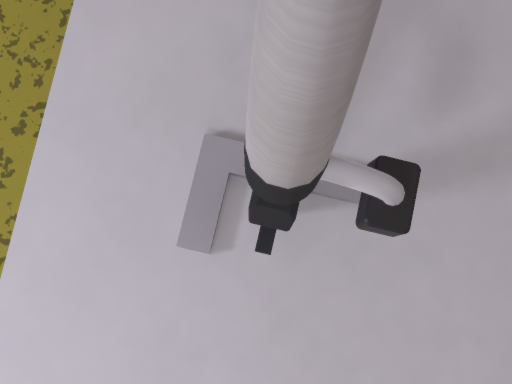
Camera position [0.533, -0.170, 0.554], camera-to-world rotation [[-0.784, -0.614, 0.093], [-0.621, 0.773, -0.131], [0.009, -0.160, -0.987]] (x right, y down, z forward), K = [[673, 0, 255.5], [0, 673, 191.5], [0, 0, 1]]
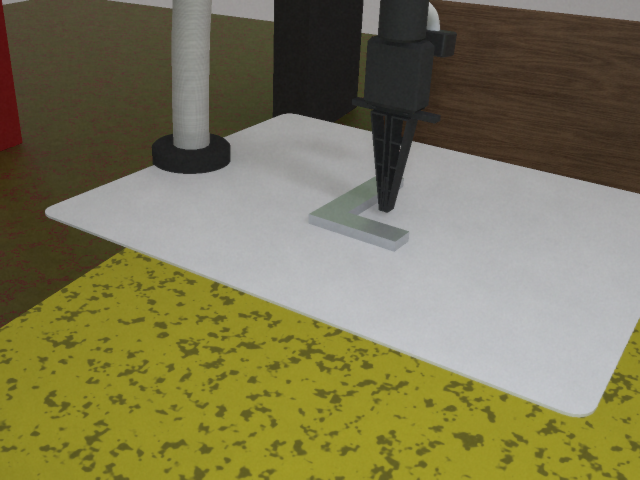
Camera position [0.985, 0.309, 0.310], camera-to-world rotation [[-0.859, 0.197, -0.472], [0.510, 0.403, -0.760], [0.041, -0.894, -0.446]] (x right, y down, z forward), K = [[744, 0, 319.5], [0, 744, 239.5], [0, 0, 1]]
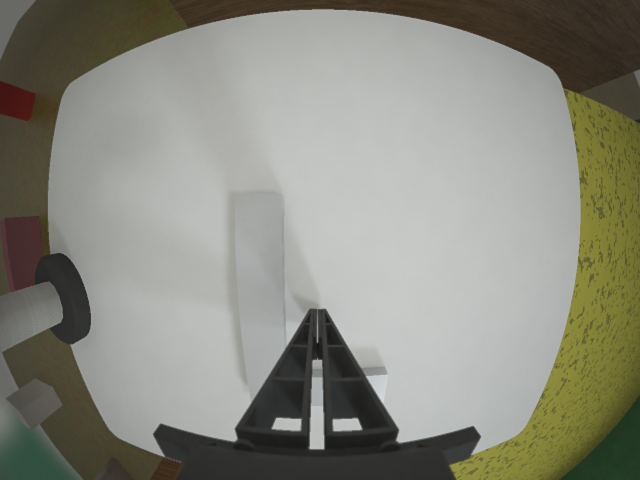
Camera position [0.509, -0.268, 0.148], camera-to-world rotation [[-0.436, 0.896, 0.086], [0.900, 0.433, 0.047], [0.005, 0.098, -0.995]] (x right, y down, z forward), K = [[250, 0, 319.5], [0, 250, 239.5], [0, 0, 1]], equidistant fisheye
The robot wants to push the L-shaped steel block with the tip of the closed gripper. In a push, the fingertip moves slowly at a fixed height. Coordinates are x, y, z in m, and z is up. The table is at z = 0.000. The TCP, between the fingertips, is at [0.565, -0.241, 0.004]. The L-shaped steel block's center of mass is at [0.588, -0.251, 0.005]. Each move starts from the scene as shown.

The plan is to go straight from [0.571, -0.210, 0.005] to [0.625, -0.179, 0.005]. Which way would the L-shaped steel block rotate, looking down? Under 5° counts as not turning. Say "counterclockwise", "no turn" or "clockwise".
clockwise

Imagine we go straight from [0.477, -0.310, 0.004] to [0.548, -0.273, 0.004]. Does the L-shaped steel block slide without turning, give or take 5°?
Yes.

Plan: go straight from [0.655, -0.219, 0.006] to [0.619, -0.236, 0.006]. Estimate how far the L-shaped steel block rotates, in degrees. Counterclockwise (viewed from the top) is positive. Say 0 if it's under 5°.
0

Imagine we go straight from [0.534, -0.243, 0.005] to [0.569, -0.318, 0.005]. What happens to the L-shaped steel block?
It slides, and turns counterclockwise by about 35° (seen from above).
